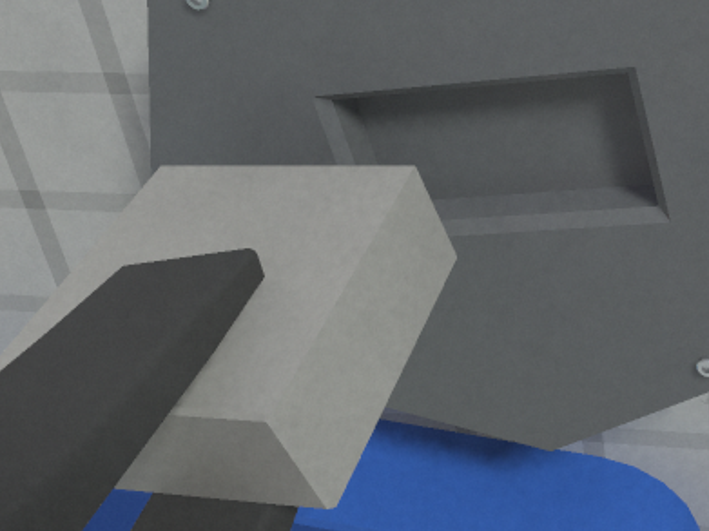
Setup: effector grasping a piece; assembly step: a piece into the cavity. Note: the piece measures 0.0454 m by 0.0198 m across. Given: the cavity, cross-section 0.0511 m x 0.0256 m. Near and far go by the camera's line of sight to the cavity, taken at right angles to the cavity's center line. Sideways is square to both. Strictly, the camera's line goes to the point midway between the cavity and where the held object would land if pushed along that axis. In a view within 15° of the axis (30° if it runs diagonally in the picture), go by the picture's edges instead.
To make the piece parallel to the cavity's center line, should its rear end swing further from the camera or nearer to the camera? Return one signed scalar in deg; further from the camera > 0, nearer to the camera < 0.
-11
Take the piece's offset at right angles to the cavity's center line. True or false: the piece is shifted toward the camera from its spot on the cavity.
False
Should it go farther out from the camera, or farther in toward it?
Farther in toward the camera, 17.0 mm.
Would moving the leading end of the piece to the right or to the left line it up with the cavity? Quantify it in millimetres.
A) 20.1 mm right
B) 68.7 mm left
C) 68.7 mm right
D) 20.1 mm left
A
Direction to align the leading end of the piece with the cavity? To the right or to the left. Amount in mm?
20.1 mm right
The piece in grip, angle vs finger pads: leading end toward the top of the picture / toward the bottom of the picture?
up
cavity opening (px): (491, 159)
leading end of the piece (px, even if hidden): (310, 208)
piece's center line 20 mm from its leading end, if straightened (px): (245, 293)
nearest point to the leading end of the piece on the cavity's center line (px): (467, 204)
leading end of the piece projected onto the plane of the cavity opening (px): (343, 164)
